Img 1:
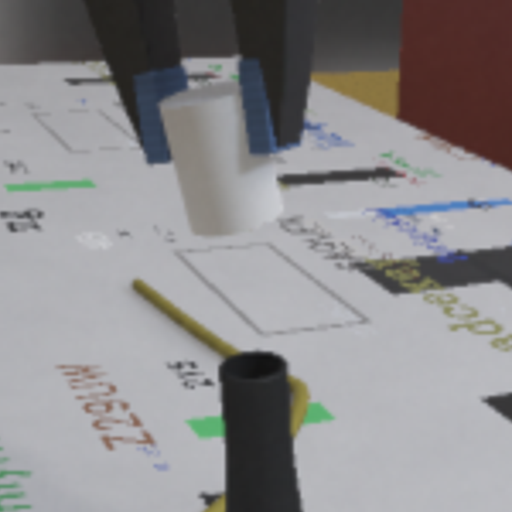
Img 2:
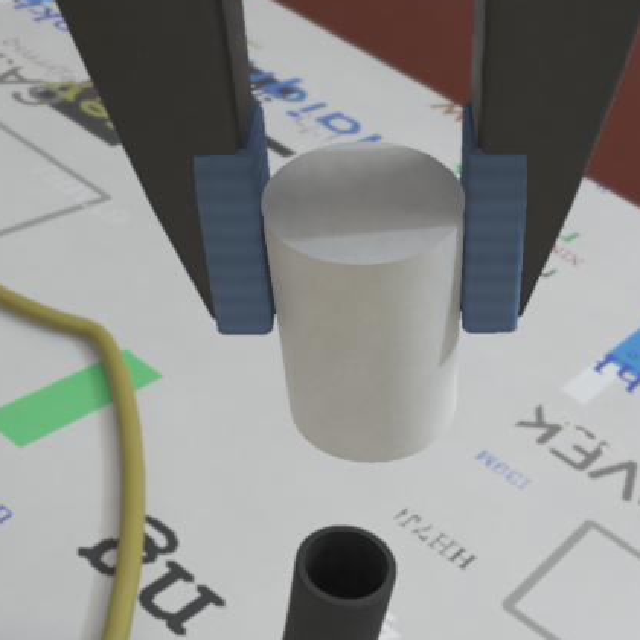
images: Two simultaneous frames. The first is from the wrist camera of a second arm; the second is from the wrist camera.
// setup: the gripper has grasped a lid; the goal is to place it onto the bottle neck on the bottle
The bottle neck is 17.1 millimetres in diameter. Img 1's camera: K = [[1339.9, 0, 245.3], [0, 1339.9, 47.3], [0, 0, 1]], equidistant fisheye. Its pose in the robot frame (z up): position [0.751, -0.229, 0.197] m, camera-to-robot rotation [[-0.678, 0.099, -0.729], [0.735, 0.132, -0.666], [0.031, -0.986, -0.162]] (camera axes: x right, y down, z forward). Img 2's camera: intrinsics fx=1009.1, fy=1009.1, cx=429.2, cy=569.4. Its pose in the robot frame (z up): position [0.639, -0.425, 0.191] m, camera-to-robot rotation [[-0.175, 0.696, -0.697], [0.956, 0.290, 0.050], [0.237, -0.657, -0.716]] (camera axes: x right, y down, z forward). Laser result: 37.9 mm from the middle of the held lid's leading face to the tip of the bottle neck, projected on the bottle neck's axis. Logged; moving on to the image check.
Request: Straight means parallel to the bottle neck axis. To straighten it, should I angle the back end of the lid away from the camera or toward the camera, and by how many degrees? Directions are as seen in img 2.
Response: Away from the camera, 2.0 degrees
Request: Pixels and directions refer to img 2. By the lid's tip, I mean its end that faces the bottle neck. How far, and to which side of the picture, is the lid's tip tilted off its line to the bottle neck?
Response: 10.2° to the right
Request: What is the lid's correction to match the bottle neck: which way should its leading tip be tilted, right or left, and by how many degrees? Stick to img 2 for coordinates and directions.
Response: Left, 10.2 degrees
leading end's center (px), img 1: x=237, y=220
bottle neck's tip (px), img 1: x=253, y=365
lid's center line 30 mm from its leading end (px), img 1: x=207, y=97
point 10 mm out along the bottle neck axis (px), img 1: x=250, y=328
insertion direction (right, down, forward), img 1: [0.07, 0.97, 0.23]
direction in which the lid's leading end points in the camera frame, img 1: [0.23, 0.96, 0.15]
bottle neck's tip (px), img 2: x=346, y=564
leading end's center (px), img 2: x=373, y=401
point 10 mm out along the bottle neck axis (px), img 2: x=354, y=527
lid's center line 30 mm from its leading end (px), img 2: x=363, y=207
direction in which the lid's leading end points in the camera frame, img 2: [-0.01, 0.58, 0.82]
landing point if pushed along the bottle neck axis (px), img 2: x=339, y=565
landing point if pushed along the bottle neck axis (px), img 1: x=247, y=365
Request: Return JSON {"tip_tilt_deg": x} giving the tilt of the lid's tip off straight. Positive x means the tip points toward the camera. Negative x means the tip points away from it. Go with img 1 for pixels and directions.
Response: {"tip_tilt_deg": 5.0}
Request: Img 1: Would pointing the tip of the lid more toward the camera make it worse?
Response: Yes
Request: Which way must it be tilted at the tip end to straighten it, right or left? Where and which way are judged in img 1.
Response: left
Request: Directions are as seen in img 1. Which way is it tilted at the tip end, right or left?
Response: right
